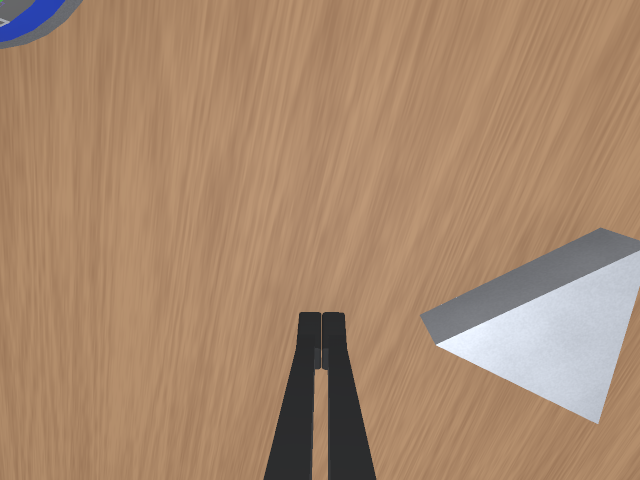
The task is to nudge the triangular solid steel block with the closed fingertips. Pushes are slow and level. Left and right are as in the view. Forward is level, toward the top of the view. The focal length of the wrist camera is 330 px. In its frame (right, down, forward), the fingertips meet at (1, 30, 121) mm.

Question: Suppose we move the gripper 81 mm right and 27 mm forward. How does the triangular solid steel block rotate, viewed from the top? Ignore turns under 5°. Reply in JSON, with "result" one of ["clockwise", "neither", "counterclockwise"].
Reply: {"result": "clockwise"}

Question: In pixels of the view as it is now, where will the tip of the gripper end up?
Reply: (559, 254)

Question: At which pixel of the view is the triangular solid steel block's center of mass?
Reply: (541, 327)

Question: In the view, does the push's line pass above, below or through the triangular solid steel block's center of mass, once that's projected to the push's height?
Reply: Above it

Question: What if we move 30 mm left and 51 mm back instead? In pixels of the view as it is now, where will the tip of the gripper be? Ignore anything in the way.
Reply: (250, 429)
